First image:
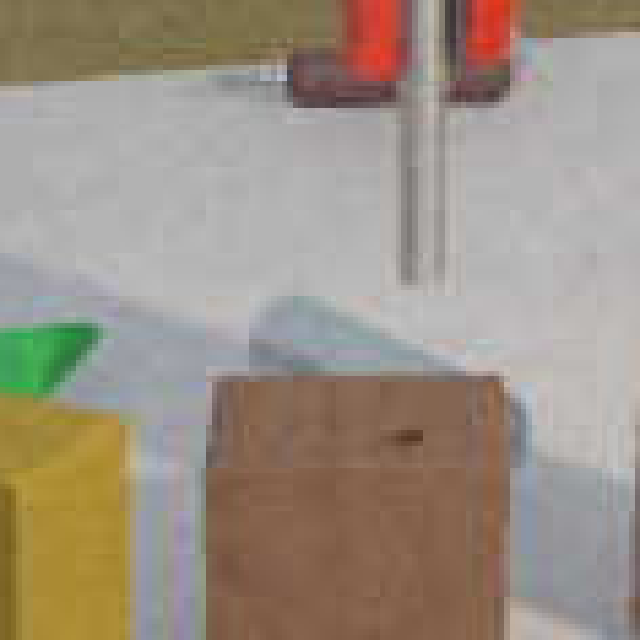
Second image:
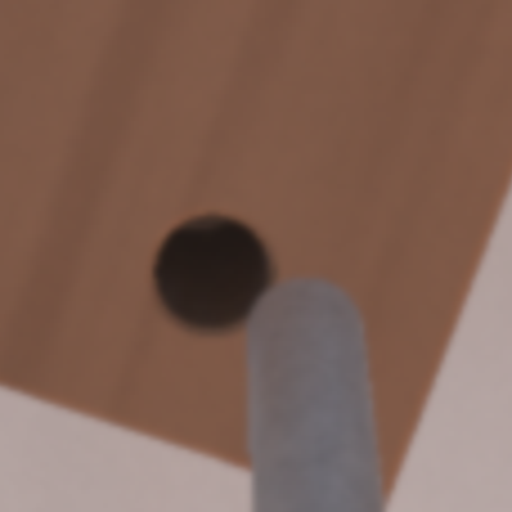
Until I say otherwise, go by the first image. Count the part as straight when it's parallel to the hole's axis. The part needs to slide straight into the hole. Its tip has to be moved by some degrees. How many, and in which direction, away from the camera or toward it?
6 degrees, toward the camera.
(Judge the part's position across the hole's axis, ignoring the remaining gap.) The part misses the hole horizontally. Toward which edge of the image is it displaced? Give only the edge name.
right
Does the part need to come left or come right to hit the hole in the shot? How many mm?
Left, 3.2 mm
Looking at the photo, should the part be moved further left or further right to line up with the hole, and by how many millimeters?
Further left, 3.2 mm
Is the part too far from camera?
Yes
